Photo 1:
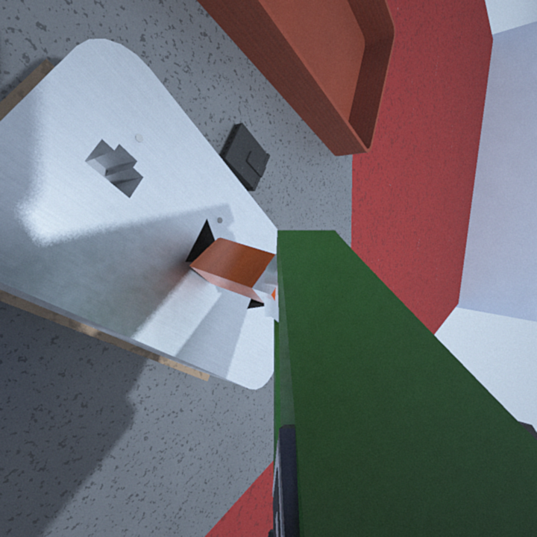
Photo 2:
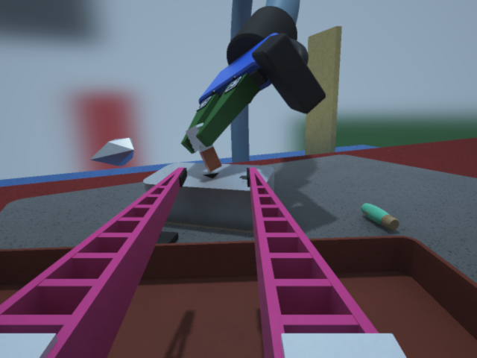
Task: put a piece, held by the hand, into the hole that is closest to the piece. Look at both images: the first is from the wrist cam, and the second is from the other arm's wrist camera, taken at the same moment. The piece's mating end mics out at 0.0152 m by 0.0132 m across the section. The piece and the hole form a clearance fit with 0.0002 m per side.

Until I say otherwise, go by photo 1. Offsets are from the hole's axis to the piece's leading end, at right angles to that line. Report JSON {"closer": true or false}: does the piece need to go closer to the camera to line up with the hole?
{"closer": false}
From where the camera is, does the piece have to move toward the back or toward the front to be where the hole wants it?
back
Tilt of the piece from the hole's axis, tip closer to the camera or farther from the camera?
Closer
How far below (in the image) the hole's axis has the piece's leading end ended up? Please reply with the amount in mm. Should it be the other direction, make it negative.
4.3
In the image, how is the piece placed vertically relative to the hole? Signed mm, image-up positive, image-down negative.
-4.3 mm
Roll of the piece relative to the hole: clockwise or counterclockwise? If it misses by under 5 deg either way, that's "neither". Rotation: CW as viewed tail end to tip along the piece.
Clockwise
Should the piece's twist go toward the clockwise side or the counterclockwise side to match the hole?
counterclockwise
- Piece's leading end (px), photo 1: (206, 262)
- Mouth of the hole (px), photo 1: (206, 247)
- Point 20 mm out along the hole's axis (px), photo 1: (255, 247)
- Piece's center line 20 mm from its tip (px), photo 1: (266, 282)
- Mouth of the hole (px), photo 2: (211, 175)
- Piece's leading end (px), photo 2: (213, 170)
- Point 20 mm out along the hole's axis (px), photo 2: (209, 154)
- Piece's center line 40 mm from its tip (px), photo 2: (195, 129)
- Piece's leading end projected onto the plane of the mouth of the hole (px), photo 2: (213, 173)
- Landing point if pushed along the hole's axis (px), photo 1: (198, 261)
